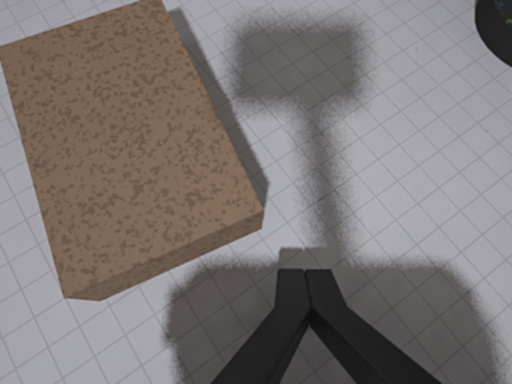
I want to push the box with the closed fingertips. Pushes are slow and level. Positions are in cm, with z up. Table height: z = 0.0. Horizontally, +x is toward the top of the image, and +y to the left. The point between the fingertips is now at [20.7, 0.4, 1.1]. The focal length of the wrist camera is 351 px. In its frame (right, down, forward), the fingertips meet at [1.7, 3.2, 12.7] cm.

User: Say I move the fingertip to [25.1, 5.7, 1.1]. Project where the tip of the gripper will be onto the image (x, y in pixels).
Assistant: [167, 167]

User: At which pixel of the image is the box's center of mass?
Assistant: [131, 139]

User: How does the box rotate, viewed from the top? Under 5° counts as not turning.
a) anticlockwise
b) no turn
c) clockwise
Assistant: b

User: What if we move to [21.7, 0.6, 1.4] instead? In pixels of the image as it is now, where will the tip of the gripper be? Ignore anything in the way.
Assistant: [298, 249]

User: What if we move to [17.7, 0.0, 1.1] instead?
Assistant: [318, 372]
